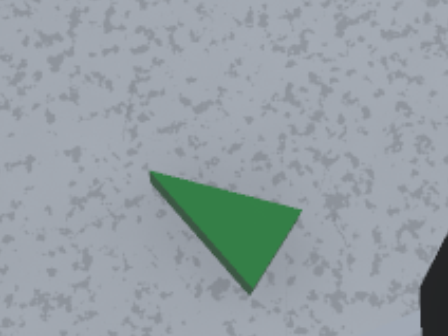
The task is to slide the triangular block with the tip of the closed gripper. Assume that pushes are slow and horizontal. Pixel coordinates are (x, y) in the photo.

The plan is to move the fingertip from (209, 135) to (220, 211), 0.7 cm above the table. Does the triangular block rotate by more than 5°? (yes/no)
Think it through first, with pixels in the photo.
In the photo, it goes mostly down.
The center of mass is at (233, 227).
The push's line passes left of the center of mass.
Pushing down, left of the center of mass, turns it counterclockwise.
Answer: yes
